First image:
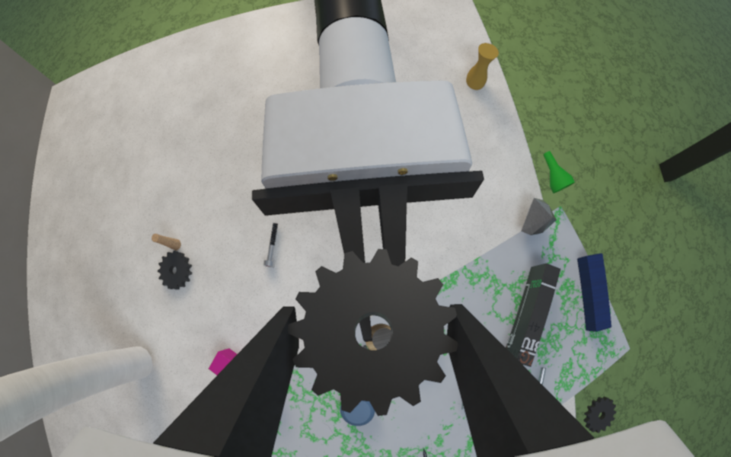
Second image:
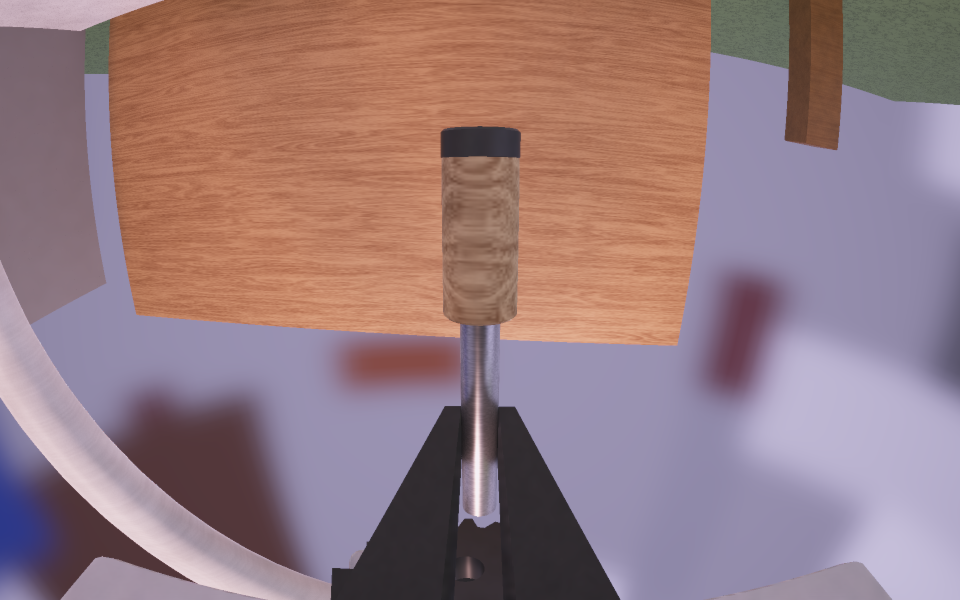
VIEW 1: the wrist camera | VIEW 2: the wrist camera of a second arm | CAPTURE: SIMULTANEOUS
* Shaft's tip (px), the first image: [384, 339]
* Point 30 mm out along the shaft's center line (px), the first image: [387, 340]

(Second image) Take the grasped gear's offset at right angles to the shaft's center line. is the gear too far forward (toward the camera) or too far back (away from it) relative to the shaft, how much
too far forward, 2.9 mm

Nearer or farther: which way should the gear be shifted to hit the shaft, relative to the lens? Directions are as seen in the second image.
Farther
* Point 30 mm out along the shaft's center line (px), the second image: [479, 572]
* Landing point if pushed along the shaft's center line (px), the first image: [373, 333]
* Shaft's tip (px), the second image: [479, 505]
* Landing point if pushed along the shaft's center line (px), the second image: [464, 511]

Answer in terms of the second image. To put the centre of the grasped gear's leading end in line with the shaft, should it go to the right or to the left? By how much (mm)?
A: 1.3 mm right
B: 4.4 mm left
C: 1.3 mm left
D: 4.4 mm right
D

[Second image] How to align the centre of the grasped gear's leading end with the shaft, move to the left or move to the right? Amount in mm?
Right, 4.4 mm
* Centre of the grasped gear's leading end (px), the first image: [373, 333]

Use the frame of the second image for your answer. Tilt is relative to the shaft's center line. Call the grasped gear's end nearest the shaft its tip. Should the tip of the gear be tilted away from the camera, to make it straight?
No
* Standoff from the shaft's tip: 24.9 mm
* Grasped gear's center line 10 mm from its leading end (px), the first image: [373, 331]
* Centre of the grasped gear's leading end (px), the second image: [465, 568]
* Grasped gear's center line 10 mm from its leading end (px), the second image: [466, 589]
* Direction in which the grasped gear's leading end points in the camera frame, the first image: [0.01, 0.35, 0.94]
